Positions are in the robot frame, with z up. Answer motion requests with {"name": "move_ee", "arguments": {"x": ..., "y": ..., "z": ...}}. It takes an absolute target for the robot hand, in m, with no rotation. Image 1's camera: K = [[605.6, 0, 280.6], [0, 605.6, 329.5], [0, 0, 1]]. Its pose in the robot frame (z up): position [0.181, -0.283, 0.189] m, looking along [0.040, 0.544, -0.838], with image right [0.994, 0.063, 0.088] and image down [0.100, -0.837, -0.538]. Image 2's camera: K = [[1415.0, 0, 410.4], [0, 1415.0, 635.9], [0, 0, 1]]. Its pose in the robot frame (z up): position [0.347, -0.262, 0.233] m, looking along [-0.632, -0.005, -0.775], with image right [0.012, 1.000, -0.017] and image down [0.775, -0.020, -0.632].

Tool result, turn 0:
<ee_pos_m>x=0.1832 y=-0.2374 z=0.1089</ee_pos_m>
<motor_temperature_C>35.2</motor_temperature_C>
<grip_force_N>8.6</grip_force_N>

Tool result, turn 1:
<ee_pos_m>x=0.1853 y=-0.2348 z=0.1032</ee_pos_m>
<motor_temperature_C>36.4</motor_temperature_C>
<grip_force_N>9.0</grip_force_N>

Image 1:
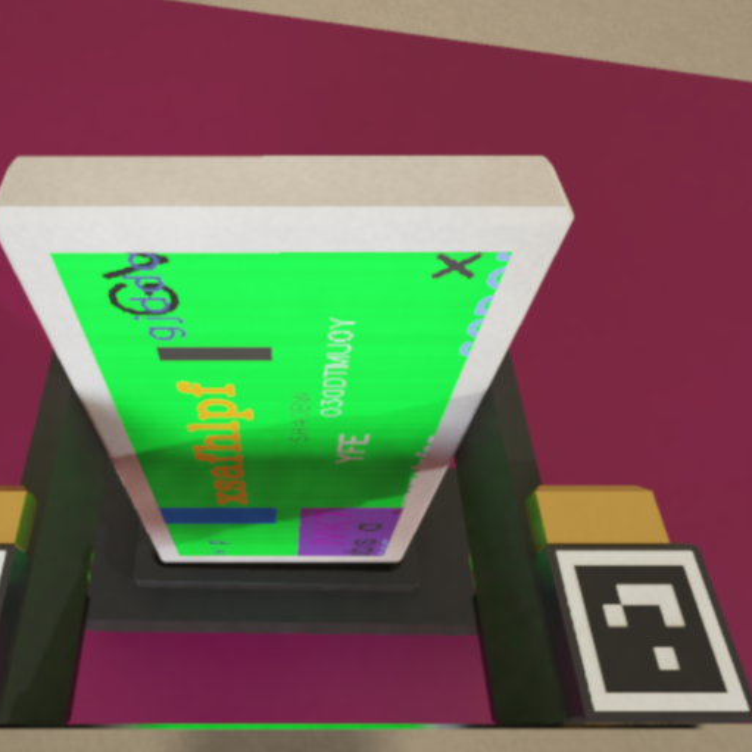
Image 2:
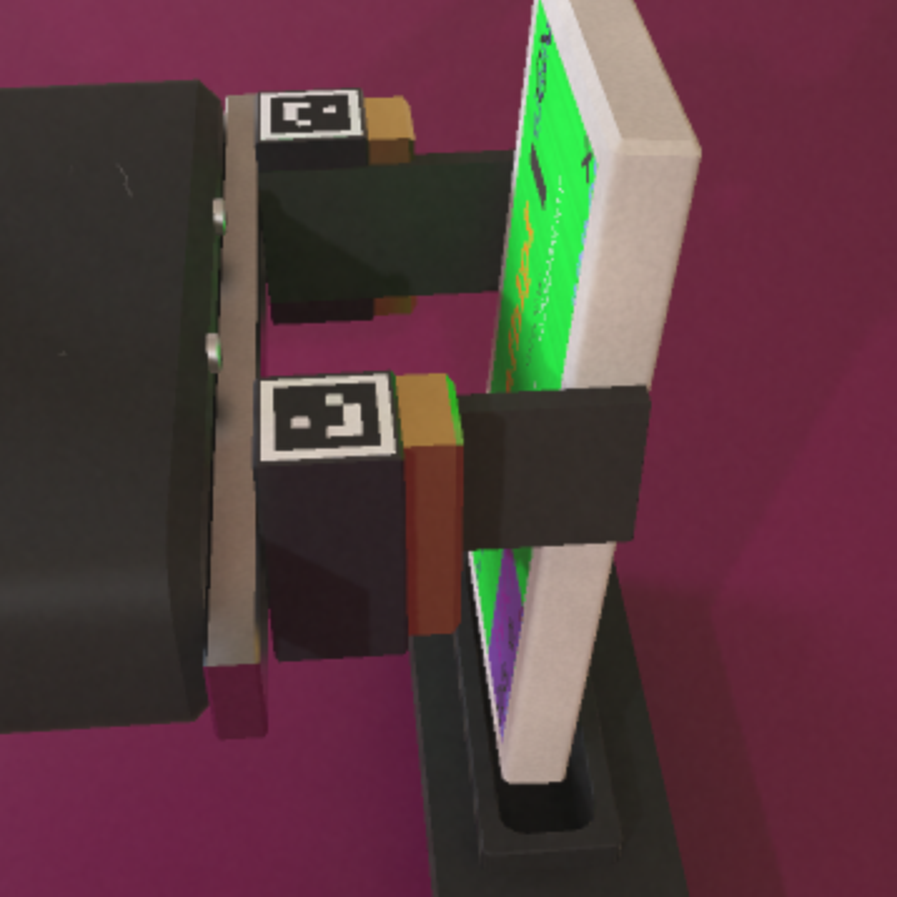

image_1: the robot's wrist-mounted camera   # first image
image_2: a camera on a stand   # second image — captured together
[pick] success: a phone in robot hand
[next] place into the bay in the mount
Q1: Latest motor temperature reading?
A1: 36.4 C
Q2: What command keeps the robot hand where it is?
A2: {"name": "move_ee", "arguments": {"x": 0.1853, "y": -0.2348, "z": 0.1032}}
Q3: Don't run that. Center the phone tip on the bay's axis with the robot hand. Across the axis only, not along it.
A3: {"name": "move_ee", "arguments": {"x": 0.1852, "y": -0.2319, "z": 0.1032}}
